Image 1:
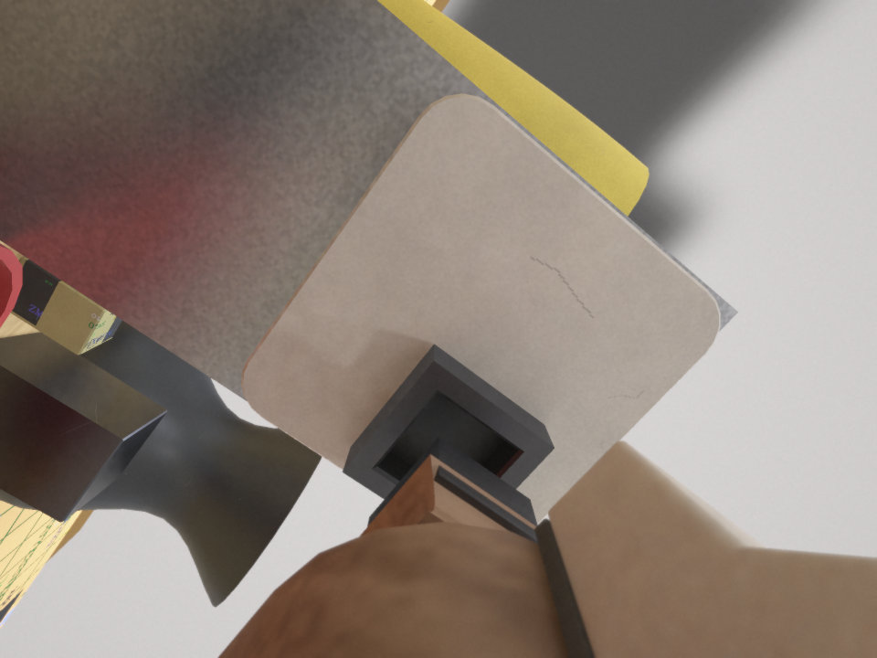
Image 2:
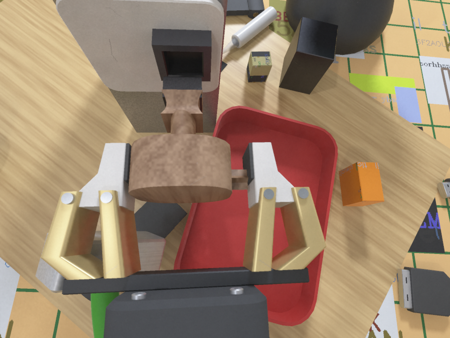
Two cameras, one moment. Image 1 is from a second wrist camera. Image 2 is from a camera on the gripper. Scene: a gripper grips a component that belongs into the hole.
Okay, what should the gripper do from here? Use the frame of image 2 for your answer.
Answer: It's lined up and straight, so guide it straight in.
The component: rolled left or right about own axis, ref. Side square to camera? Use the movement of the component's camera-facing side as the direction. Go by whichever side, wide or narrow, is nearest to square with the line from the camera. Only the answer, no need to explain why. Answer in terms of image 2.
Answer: left
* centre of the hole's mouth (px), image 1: (447, 460)
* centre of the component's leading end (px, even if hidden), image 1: (449, 504)
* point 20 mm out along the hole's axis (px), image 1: (450, 530)
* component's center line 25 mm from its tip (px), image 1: (453, 637)
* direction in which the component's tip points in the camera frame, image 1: [0.00, -0.29, 0.96]
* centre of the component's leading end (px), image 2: (184, 87)
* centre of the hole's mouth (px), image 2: (184, 65)
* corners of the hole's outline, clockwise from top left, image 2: (163, 52), (202, 53), (202, 76), (168, 76)
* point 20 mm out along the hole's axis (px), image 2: (183, 98)
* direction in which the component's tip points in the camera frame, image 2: [-0.03, -0.96, 0.26]
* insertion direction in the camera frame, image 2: [-0.03, -0.96, 0.26]
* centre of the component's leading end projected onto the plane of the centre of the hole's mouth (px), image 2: (184, 65)
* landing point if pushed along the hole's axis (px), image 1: (447, 460)
